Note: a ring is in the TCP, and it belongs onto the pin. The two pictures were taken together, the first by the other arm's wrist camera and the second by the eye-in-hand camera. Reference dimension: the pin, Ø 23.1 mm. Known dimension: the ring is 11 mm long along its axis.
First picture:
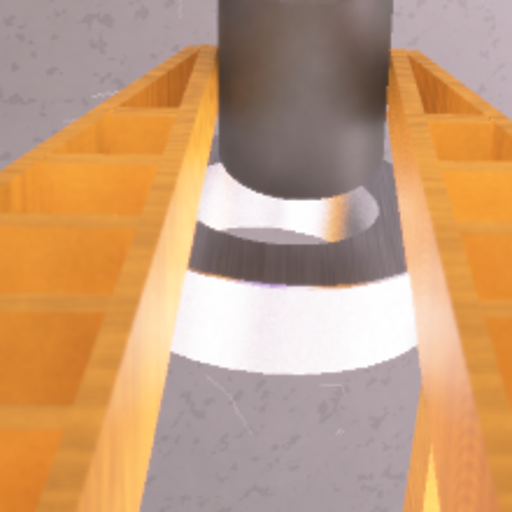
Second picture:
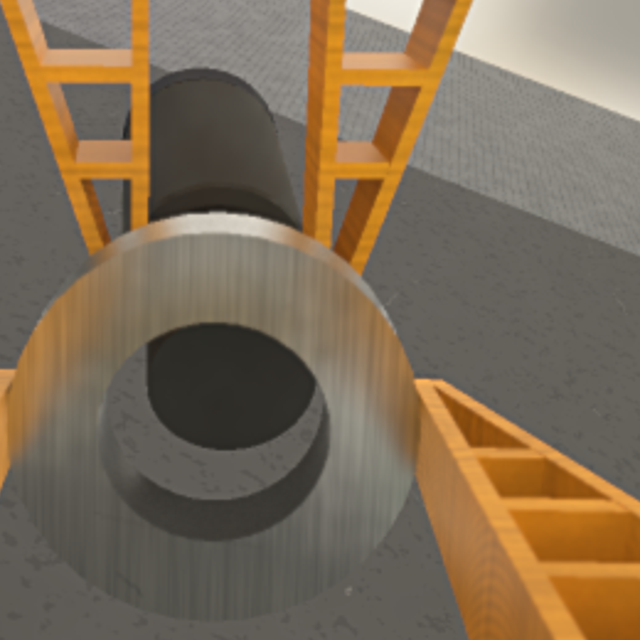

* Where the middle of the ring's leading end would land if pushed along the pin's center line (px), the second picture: [211, 368]
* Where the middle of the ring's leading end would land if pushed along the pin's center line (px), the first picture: [280, 157]
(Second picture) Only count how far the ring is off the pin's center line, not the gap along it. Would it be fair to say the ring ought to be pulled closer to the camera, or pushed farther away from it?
pushed
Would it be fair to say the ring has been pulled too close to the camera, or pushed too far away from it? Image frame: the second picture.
pulled
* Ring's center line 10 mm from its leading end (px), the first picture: [271, 265]
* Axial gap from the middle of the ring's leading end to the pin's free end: 6.9 mm
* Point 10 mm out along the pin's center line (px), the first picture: [299, 205]
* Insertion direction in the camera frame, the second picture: [-0.09, -0.45, 0.89]
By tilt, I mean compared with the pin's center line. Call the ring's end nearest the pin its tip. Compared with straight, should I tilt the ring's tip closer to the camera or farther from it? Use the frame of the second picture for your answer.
Closer to the camera.
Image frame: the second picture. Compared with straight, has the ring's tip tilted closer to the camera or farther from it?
Farther from the camera.
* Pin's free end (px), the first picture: [301, 146]
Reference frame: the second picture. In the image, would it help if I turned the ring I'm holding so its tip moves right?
No
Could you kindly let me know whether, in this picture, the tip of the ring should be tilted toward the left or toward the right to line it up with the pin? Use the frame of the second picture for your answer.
The tip should be tilted toward the left.
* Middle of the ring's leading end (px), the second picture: [215, 399]
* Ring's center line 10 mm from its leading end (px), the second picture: [214, 431]
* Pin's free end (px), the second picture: [232, 383]
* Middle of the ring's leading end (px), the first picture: [279, 198]
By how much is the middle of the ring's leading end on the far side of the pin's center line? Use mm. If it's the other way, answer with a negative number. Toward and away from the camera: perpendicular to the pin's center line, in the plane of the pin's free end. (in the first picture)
-2.4
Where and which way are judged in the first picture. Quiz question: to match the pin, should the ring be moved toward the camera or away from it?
Away from it
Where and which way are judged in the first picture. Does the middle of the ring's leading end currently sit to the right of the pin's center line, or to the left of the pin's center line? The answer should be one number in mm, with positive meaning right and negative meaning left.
-2.9
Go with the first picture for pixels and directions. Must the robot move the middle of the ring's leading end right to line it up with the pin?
Yes
